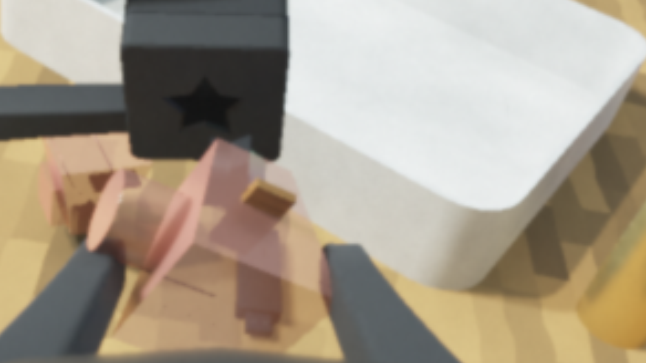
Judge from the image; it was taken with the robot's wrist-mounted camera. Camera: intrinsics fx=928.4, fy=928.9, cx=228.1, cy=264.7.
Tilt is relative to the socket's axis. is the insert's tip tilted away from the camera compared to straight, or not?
yes
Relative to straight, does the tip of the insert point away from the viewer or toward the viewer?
away
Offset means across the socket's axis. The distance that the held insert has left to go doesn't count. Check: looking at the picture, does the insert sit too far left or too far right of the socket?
Too far right
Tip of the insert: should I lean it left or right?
Left.
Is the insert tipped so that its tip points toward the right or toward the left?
Its tip points toward the right.
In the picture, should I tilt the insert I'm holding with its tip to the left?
Yes
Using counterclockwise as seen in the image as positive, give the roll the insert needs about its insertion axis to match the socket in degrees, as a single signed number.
28
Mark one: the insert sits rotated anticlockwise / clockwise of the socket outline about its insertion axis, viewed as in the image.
clockwise
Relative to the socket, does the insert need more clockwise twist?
No.
